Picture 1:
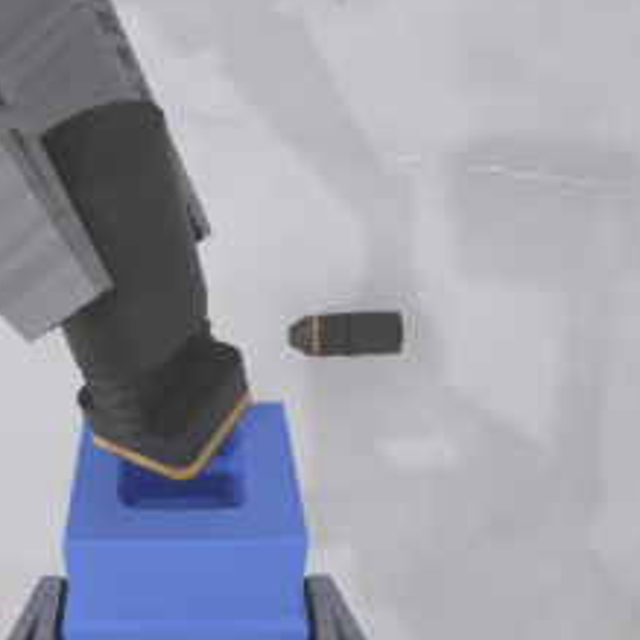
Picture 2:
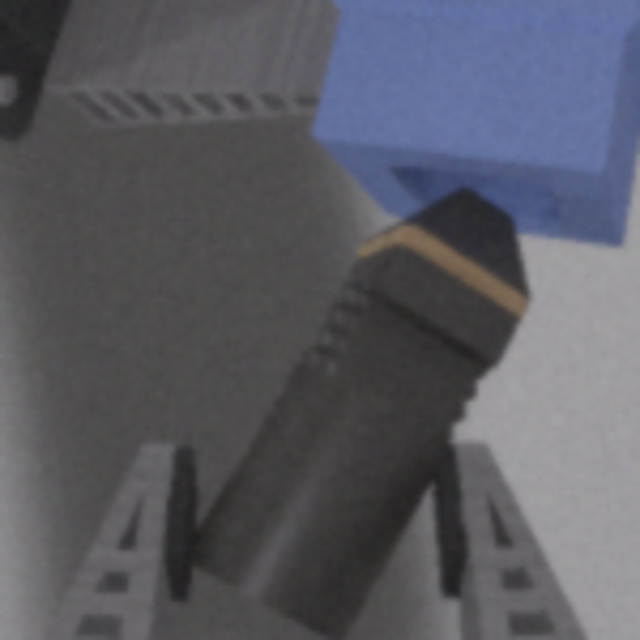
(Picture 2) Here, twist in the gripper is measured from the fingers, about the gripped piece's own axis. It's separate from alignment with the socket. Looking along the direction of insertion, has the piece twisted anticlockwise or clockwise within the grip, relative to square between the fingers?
clockwise
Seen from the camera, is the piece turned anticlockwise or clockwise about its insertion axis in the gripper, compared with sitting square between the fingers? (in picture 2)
Clockwise
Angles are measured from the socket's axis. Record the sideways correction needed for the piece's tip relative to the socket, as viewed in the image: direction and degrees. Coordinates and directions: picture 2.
Left, 15°
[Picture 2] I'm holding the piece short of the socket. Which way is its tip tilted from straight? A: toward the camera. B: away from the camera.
B
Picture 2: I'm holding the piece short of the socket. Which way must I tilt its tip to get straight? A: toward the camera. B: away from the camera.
A
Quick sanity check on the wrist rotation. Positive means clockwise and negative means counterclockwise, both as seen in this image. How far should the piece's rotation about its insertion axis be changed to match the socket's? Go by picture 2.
-35°
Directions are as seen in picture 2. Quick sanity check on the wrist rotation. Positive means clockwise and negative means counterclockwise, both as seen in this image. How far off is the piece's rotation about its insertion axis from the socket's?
35°
